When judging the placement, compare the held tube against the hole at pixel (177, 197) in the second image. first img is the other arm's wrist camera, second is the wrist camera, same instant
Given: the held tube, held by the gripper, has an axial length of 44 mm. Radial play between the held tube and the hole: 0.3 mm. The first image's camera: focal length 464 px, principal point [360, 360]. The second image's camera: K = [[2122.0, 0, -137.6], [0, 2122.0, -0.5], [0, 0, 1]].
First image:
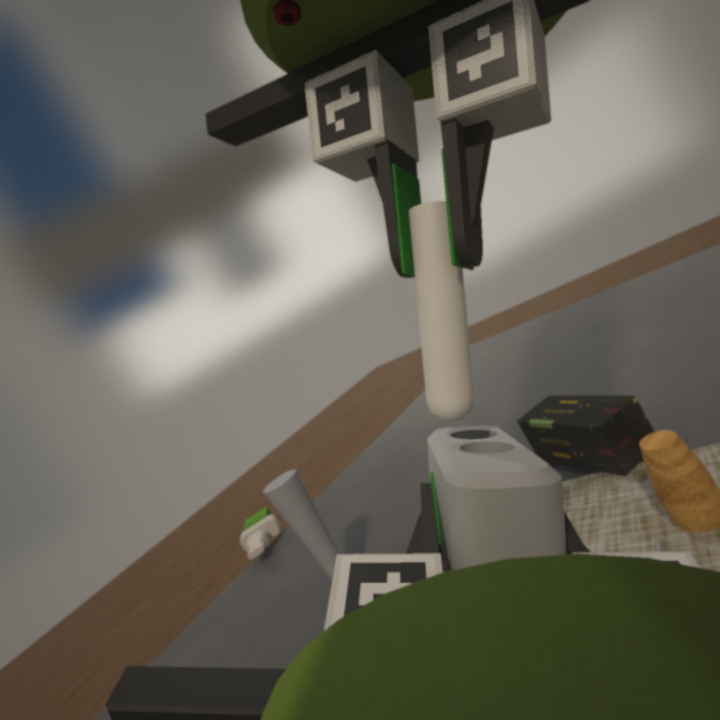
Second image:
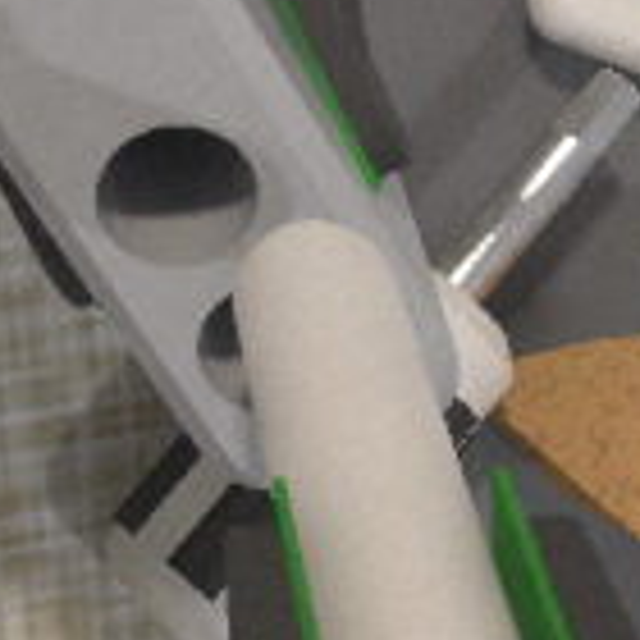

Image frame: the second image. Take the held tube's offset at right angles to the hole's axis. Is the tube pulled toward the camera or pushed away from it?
pushed
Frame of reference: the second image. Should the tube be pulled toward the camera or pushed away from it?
pulled
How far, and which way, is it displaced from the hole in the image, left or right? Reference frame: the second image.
7.1 mm right
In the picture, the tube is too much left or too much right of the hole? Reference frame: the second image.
Too much right
